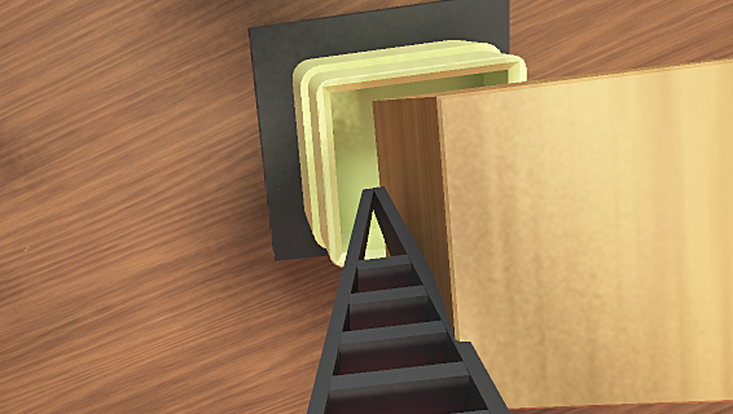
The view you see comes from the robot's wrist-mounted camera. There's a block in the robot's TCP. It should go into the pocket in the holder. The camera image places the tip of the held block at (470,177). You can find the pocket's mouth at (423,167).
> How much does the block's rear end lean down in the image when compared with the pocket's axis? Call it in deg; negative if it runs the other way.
-7.6
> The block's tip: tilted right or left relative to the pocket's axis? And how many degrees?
6.5 degrees right
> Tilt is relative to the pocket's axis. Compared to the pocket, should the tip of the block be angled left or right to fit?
Left.
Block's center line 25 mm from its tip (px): (504,191)
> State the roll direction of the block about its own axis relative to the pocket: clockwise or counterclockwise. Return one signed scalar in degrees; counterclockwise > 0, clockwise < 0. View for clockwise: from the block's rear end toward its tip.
+0.4
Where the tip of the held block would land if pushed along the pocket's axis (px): (432,151)
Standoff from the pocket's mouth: 27.6 mm
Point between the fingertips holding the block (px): (508,179)
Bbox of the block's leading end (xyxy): [374, 78, 568, 267]
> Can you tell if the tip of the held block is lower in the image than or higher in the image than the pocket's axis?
Higher
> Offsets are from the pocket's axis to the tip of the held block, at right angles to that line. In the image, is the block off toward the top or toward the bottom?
Top
